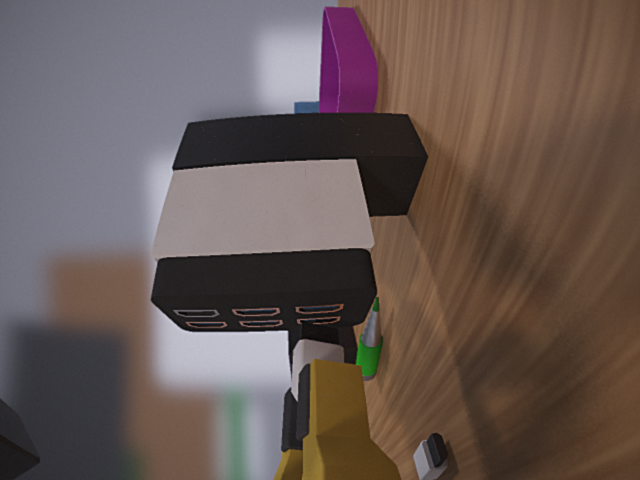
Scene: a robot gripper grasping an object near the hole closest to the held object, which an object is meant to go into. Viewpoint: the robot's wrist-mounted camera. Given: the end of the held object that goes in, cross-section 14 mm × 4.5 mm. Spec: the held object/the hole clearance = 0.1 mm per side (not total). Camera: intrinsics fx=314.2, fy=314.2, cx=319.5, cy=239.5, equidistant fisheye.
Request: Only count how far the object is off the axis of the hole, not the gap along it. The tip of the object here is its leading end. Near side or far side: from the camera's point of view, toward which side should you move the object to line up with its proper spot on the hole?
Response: Far side
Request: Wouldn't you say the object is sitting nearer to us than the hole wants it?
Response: Yes
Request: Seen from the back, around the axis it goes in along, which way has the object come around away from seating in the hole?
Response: Clockwise
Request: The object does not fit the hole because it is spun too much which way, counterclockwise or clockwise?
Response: clockwise
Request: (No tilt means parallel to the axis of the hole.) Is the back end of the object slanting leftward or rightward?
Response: It slants leftward.
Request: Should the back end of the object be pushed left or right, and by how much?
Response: Right, 4°
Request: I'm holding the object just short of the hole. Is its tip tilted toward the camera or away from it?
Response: Away from the camera.
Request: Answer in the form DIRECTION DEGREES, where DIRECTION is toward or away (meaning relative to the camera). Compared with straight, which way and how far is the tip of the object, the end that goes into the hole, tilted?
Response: away 18
